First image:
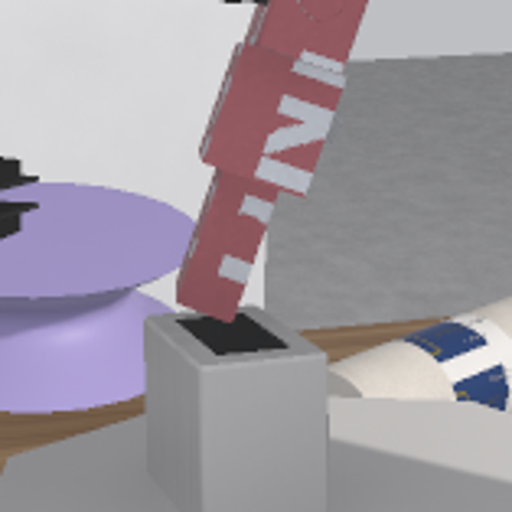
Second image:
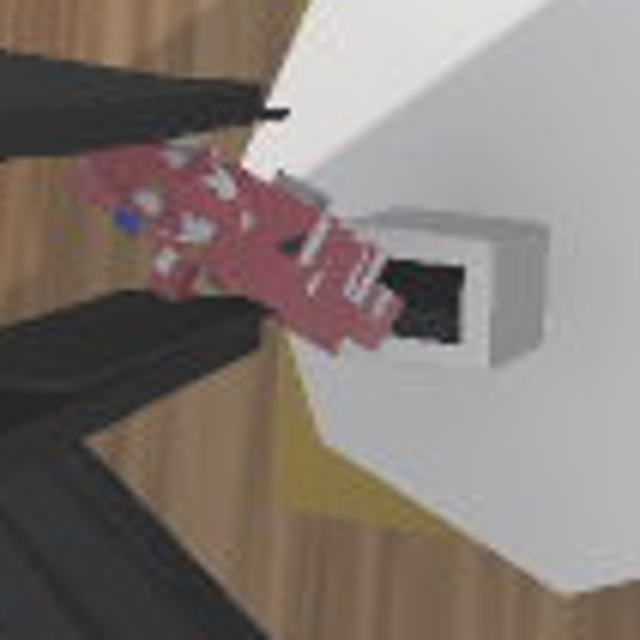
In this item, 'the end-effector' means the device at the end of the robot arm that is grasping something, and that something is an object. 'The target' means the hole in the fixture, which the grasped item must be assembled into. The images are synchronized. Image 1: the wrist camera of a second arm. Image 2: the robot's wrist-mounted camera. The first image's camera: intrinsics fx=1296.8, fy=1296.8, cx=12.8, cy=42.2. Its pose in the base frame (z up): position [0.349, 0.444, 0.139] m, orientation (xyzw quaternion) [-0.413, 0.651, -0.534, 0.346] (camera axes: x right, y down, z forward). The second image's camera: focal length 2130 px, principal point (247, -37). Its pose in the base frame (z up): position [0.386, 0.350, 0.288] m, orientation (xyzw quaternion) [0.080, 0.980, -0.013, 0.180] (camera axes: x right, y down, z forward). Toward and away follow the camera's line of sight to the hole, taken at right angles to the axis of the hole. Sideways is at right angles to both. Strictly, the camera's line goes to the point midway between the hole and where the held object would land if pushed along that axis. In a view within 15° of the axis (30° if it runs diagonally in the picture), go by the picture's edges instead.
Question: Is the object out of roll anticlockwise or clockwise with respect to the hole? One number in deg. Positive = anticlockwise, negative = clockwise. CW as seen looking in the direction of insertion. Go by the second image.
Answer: -20
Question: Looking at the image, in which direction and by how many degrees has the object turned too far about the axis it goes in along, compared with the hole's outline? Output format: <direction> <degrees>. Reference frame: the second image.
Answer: clockwise 20
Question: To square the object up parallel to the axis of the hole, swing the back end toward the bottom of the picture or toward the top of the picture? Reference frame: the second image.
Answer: Down
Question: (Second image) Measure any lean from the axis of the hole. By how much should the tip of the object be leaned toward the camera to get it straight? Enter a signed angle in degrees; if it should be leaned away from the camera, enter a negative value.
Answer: 10°
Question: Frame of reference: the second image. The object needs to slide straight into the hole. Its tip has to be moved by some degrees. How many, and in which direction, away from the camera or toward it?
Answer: 10 degrees, toward the camera.
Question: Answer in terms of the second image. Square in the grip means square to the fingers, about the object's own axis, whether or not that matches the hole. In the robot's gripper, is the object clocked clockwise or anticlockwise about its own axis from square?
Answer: Clockwise
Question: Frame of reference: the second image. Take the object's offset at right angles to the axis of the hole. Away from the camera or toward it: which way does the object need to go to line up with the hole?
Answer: toward
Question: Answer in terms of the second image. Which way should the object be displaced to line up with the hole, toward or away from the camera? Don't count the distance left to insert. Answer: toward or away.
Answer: toward
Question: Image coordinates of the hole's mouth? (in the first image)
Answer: (230, 333)
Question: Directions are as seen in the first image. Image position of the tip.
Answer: (202, 304)
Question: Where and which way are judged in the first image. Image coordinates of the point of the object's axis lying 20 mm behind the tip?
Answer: (265, 123)
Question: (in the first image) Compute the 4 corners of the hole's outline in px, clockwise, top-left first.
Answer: (177, 320), (242, 313), (288, 347), (218, 354)
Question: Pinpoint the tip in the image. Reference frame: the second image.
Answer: (349, 305)
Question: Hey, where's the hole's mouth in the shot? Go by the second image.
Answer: (405, 298)
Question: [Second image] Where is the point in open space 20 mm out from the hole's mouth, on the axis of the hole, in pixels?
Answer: (319, 329)
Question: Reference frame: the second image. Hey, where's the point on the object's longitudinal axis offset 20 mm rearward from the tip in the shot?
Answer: (274, 256)
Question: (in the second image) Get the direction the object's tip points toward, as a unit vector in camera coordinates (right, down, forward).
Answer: [0.38, 0.36, 0.85]
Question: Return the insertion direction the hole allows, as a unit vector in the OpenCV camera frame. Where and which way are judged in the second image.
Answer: [0.45, 0.00, 0.89]
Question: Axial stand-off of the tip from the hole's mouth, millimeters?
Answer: 1.6 mm
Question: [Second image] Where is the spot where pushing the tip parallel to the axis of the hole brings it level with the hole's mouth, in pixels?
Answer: (356, 303)
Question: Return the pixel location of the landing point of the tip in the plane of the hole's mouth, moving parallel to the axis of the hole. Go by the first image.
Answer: (202, 319)
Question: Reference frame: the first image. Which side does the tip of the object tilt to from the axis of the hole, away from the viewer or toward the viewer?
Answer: Toward
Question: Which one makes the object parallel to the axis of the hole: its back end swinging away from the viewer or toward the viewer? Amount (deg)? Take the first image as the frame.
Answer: 6 degrees toward
